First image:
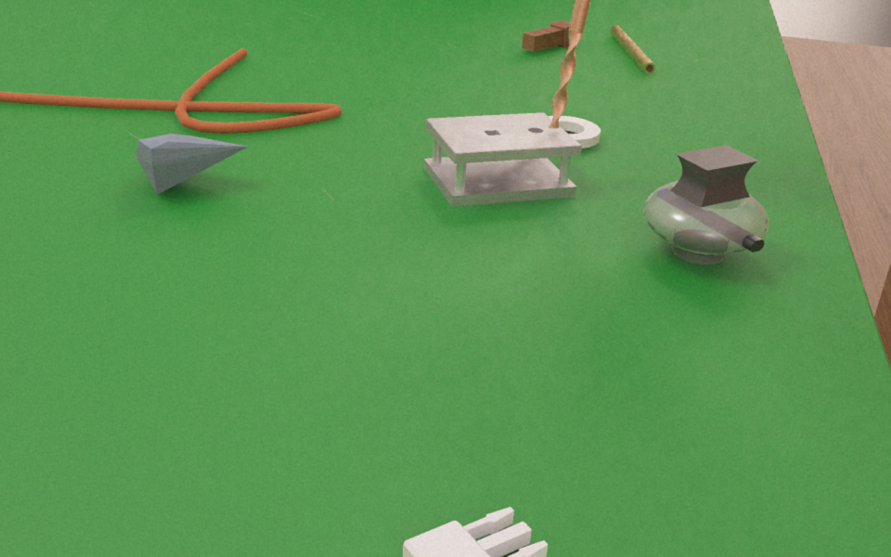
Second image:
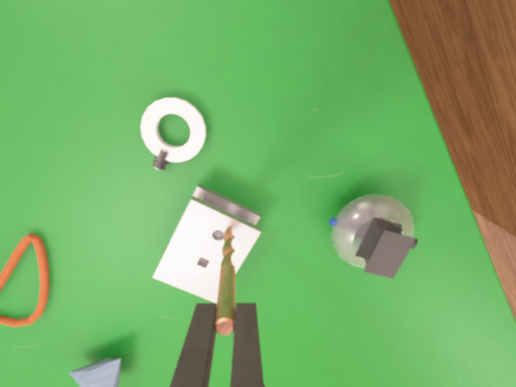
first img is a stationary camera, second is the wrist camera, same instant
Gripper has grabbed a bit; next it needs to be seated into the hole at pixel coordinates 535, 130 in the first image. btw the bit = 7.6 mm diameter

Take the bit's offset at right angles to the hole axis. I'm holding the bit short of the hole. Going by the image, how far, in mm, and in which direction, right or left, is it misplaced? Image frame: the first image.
9 mm, right
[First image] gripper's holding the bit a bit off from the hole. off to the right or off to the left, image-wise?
to the right
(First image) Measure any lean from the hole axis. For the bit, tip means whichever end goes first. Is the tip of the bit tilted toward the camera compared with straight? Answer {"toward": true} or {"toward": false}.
{"toward": true}
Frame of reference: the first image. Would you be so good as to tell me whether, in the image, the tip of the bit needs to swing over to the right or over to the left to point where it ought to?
It needs to swing 6° over to the right.
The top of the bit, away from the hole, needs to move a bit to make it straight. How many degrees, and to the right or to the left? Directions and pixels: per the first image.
6° to the left
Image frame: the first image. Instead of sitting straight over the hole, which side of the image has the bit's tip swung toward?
Left
